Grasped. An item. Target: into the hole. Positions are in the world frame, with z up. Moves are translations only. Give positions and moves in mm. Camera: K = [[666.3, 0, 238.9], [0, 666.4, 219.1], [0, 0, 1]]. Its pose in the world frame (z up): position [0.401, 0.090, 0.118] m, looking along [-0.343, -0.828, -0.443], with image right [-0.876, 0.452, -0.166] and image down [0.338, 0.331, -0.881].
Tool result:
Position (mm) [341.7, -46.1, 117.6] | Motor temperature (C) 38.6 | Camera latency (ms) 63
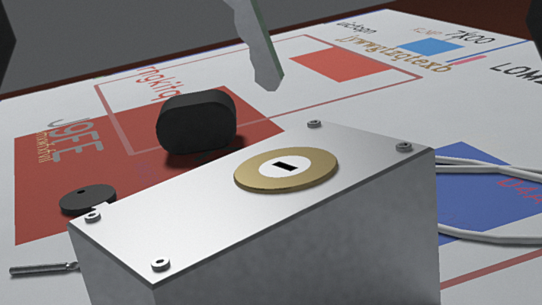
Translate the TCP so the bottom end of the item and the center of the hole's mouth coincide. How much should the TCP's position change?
[-0.9, -1.9, -21.5]
